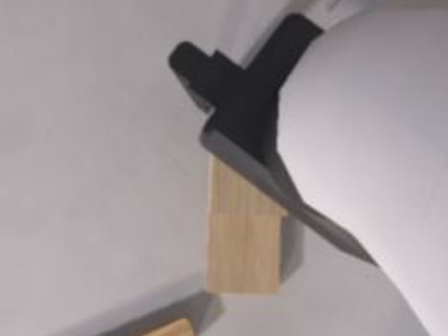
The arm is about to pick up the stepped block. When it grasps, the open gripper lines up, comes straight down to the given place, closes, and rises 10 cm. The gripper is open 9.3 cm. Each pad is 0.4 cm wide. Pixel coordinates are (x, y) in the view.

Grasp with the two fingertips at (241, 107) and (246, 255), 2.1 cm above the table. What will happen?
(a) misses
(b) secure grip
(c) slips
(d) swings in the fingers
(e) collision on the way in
b
